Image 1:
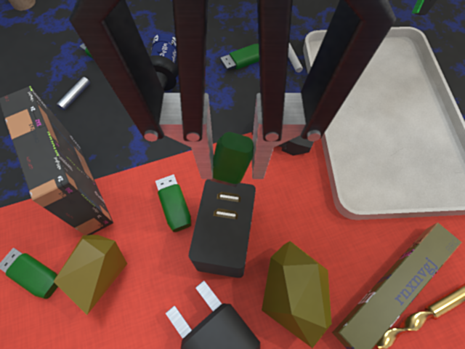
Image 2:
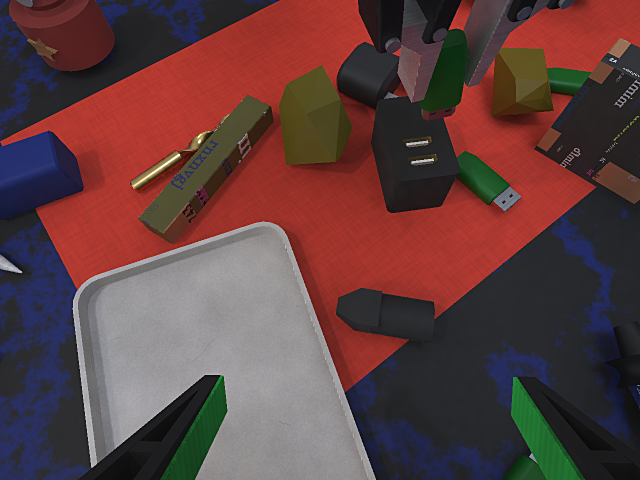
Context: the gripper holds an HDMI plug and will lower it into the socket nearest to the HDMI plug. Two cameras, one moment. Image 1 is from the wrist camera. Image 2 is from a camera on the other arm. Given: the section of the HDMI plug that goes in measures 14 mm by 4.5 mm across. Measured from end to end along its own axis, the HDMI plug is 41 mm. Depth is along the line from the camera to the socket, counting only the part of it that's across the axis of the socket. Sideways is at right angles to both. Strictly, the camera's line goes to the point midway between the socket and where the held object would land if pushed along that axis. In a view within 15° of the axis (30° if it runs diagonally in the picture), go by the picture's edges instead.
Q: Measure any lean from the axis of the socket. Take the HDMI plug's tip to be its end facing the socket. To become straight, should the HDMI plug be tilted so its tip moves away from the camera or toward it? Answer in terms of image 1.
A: It should be tilted so its tip moves toward the camera.
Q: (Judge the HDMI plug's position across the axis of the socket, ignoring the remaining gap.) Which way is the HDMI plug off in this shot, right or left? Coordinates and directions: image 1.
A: It's off to the left.
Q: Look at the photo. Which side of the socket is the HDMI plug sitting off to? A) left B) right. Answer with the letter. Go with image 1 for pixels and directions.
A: A
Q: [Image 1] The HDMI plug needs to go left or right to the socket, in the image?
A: Right
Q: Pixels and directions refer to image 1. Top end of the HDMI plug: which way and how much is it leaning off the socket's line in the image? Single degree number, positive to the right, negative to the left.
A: 10°
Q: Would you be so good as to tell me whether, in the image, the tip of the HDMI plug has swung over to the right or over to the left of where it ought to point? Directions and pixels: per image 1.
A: It has swung 10° over to the left.
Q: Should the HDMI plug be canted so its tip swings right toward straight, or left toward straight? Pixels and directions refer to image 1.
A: Right
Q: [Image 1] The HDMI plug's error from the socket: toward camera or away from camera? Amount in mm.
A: Toward camera, 2.9 mm.
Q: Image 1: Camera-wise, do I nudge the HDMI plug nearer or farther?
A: farther
